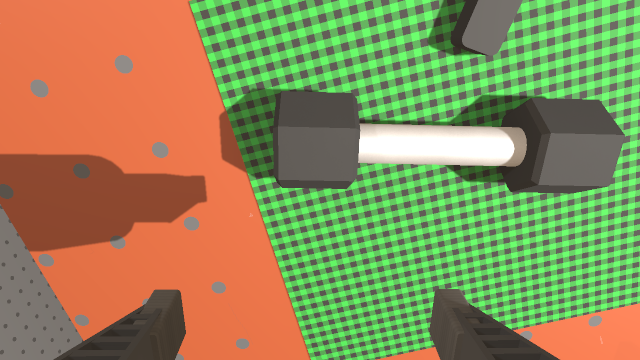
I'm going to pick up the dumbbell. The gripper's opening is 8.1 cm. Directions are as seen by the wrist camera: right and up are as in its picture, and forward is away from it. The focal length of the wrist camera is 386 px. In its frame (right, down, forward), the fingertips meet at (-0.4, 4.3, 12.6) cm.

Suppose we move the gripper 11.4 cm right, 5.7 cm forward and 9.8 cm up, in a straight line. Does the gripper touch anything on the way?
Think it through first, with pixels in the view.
Path of the gripper's tip: (308, 311) to (553, 64)
Height above the table: 15.0 cm to 6.5 cm
Nothing is in the way.
Answer: No.

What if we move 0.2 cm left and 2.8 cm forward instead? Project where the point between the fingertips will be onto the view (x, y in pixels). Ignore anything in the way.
(306, 287)

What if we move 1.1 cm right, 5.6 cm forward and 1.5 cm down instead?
(336, 303)
